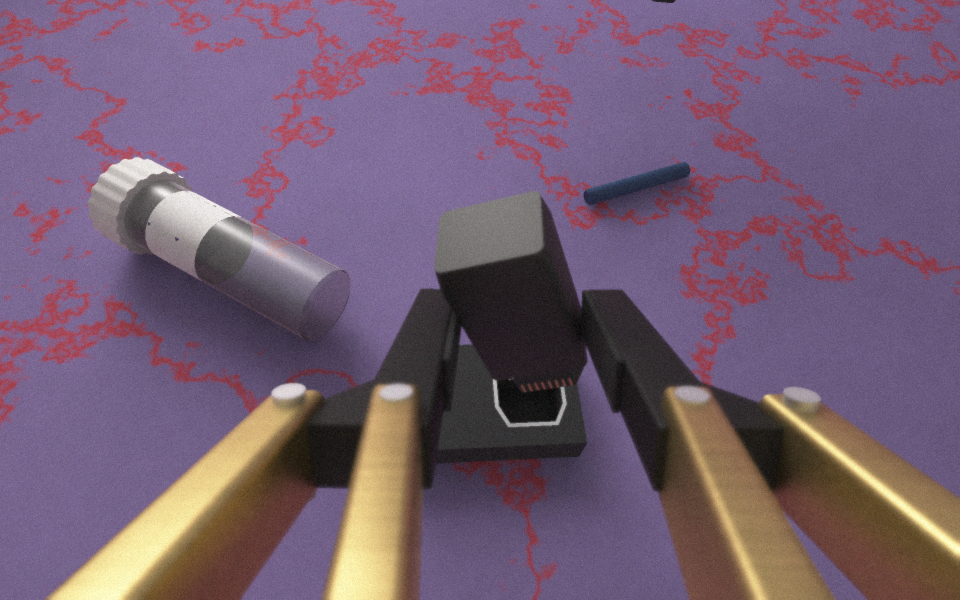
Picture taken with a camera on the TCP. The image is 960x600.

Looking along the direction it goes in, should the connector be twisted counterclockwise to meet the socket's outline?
Yes.
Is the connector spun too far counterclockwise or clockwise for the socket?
Clockwise
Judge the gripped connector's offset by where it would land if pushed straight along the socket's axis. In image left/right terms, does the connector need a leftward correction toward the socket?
Yes
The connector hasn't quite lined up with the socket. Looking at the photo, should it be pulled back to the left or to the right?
It should be pulled back to the left.
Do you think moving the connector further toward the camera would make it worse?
Yes
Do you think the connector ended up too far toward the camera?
Yes
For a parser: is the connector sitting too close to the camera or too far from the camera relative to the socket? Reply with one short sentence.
It is too close to the camera.
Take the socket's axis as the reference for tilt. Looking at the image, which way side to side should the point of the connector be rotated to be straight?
Left
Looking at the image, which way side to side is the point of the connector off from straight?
Right
